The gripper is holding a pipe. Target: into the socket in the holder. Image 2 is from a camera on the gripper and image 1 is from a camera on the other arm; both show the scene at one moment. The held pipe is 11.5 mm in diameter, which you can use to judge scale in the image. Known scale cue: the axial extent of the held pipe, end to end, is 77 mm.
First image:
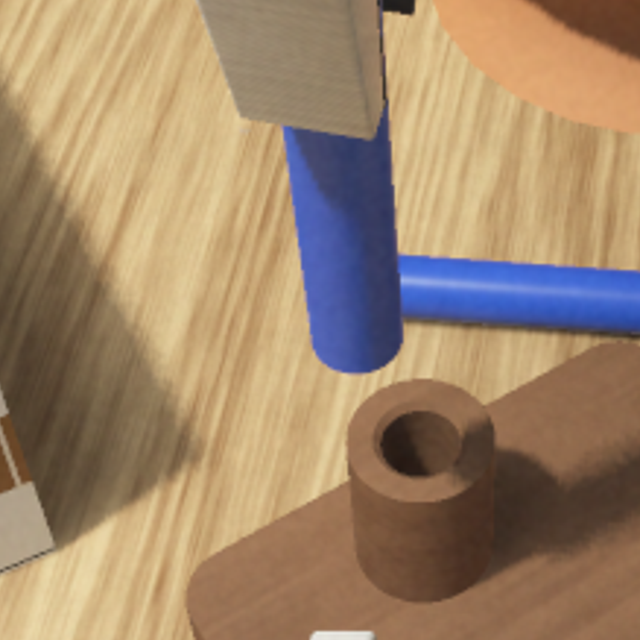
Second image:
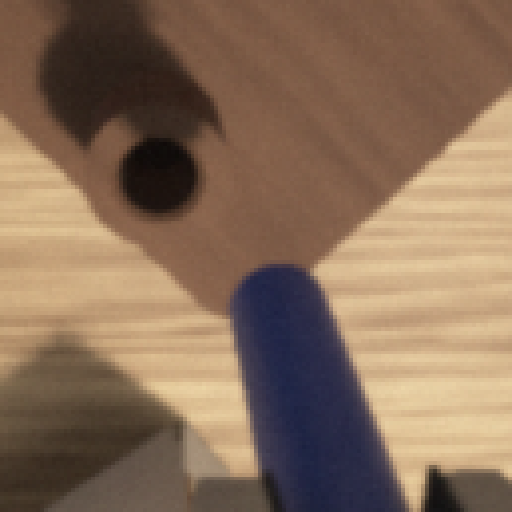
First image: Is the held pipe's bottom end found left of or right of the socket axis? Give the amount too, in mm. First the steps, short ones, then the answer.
Tip at x=357, y=336, socket at x=420, y=439
Gap along the axis ≈ 41.4 mm
Pushed straight in, it lands at x=371, y=513
Its miss has a component of 53.5 px left
Scale that way ≈ 6.9 px/mm
Offset = 53.5 / 6.9 = 7.8 mm
Final answer: Left, 7.8 mm
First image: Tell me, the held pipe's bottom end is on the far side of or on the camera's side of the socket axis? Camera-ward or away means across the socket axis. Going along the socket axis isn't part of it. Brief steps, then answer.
The first image: tip at x=357, y=336, socket at x=420, y=439
The second image: tip at x=278, y=309, socket at x=158, y=177
Let g be the gap along the axis, d the offset away from the first image's camera, and s the offset to the right in the first image
s ≈ -7.7 mm
In the first image it looks 13.1 mm out along the axis: 0.57 g + 0.82 d + 0.02 s = 13.1
In the second image it looks 13.9 mm across the axis (right is positive): -0.97 d - 0.25 s = 13.9
Solving: g = 41.0 mm, d = -12.3 mm
Final answer: Camera's side
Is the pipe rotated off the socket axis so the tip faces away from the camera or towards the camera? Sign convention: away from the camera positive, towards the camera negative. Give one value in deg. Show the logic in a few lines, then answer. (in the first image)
If it were straight, the pipe would be seen about 38° from end-on
It's seen about 37° from end-on
Its tail end leans 38 - 37 = 1° towards the camera, so its tip points away from the camera
Final answer: 1
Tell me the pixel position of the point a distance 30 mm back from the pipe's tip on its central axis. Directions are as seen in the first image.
x=341, y=176
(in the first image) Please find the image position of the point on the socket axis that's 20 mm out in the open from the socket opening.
x=417, y=357
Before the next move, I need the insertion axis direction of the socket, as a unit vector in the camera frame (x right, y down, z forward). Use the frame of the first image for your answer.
[-0.06, 0.58, 0.82]
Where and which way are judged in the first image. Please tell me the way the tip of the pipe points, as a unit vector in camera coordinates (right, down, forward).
[-0.05, 0.56, 0.83]
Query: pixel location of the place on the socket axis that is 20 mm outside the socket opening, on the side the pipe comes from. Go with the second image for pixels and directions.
x=158, y=218
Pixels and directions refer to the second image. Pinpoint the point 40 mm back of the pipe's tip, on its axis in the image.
x=330, y=488
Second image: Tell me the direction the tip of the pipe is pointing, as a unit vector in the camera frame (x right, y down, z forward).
[0.05, -0.32, 0.95]
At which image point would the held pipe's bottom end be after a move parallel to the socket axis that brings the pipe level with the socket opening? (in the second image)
x=251, y=206
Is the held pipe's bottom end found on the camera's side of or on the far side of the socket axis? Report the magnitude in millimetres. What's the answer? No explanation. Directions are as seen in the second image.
Far side, 6.4 mm
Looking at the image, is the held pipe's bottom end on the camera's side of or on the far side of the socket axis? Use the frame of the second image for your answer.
Far side
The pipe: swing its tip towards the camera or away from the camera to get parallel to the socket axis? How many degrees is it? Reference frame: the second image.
Away, 1°
